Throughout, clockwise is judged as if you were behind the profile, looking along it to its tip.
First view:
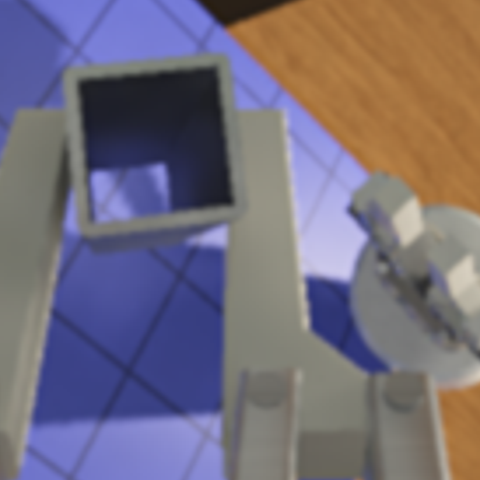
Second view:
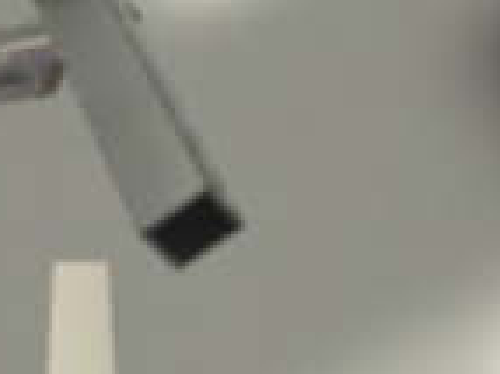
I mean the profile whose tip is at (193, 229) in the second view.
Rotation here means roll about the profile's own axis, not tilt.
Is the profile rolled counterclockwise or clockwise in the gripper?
Counterclockwise
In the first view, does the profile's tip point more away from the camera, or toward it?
Away
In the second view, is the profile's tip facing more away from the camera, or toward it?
Toward
